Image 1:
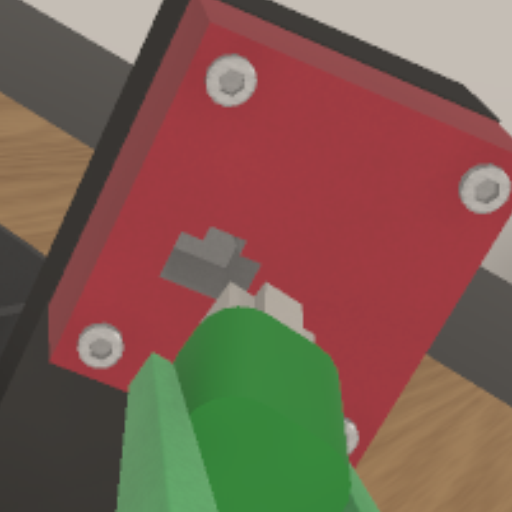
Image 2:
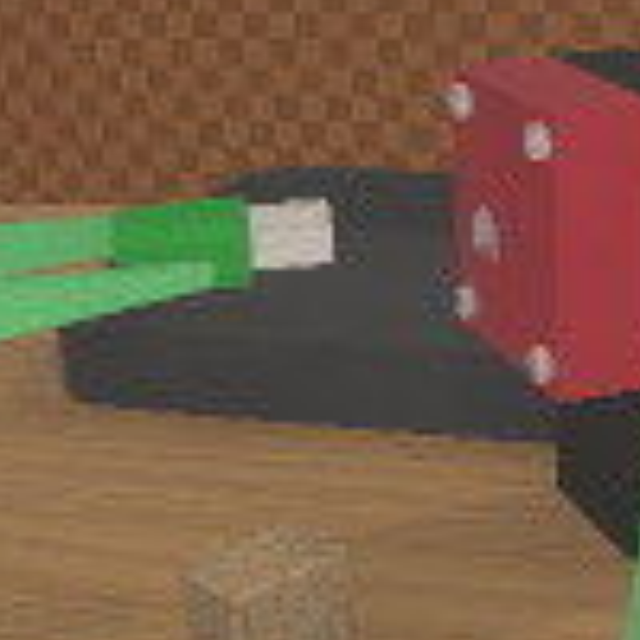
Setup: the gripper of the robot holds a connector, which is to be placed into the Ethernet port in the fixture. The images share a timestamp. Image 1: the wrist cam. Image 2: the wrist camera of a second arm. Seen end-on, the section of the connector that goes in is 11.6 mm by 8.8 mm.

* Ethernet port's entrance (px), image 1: (210, 270)
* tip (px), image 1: (255, 329)
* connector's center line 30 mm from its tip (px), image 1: (253, 438)
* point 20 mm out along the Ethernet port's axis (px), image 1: (226, 330)
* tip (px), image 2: (329, 232)
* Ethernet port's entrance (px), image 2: (485, 236)
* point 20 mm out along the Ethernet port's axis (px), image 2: (385, 251)
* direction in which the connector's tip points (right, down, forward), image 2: [0.96, -0.10, 0.25]
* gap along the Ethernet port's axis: 30.4 mm
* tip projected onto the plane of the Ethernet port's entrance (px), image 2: (484, 211)
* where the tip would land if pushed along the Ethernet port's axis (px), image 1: (225, 238)
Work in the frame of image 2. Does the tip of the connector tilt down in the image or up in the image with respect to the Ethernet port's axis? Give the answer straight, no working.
down
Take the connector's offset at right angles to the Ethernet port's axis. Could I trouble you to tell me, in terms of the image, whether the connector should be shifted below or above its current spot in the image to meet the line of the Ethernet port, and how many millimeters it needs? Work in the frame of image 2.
Below, 4.8 mm
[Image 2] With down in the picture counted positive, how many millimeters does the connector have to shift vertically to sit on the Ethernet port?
4.8 mm
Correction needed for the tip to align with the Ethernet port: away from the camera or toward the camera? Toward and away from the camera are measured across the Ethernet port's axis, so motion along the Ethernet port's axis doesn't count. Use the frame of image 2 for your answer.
away
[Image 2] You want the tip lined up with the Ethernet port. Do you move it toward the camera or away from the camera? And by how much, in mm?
away, 1.4 mm
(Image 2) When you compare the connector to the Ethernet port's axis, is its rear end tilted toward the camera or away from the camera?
away
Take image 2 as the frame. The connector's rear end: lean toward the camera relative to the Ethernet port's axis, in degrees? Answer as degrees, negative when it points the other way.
-9
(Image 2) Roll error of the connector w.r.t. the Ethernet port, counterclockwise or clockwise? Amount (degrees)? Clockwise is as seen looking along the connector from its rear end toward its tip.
clockwise, 8 deg
